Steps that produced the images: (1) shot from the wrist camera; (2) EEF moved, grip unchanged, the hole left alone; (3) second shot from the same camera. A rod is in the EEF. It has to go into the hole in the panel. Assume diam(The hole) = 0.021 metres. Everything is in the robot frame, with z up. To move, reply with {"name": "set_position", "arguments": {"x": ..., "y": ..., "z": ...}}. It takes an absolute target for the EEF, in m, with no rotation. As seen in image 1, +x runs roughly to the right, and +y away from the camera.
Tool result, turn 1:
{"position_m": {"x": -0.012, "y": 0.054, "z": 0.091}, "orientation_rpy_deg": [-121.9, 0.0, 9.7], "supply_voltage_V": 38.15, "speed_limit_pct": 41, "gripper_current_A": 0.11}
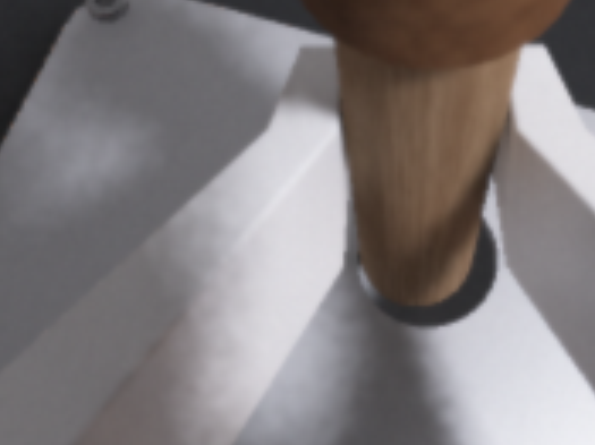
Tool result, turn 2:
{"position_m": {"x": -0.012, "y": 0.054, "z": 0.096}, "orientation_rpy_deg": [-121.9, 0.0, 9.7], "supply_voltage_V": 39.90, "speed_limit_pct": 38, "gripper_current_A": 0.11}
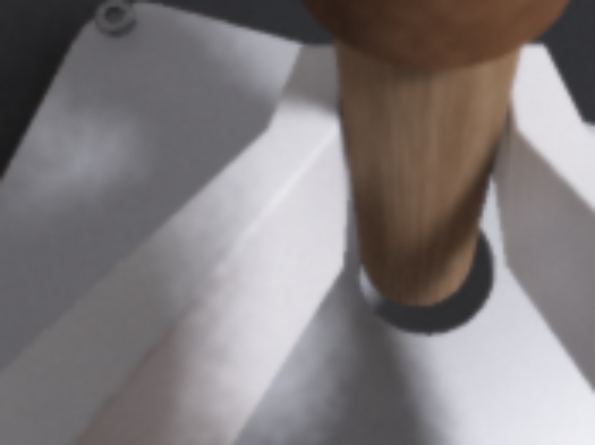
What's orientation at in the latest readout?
[-121.9, 0.0, 9.7]
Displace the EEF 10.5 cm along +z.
{"name": "set_position", "arguments": {"x": -0.012, "y": 0.054, "z": 0.201}}
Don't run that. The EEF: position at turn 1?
{"x": -0.012, "y": 0.054, "z": 0.091}
